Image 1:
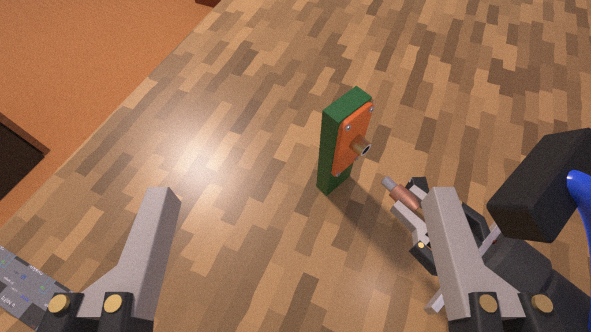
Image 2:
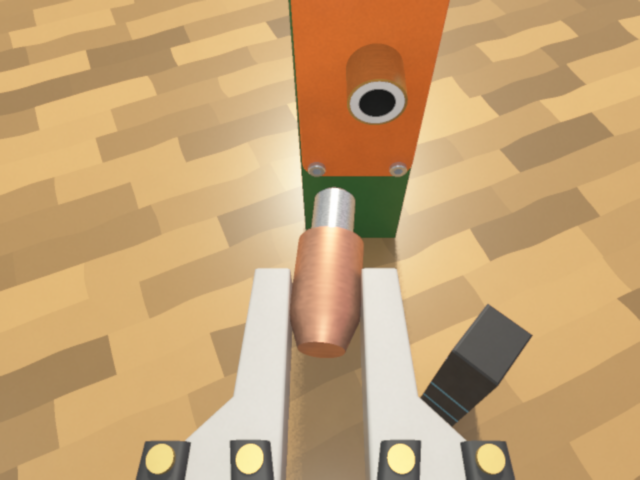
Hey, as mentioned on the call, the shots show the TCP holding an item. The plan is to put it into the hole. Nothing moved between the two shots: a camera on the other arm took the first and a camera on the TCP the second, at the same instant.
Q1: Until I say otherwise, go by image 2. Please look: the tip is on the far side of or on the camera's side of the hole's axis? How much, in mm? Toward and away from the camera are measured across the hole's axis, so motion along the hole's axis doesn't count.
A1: camera's side, 1.4 mm
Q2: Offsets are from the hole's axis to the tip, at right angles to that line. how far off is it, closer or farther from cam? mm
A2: closer, 1.4 mm
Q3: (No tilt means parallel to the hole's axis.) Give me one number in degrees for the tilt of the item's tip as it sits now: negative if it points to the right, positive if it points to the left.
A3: -5°
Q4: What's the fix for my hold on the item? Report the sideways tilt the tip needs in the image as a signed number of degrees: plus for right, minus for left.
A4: -5°
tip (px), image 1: x=383, y=178
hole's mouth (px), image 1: x=365, y=150
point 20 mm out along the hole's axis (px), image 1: x=381, y=162
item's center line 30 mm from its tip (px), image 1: x=407, y=202
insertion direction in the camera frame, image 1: [-0.67, -0.64, 0.37]
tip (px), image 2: x=335, y=196
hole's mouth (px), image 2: x=377, y=103
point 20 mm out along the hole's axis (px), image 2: x=381, y=156
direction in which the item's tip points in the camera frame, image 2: [0.08, -0.85, 0.53]
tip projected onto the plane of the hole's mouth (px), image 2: x=334, y=102
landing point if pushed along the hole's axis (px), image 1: x=357, y=156
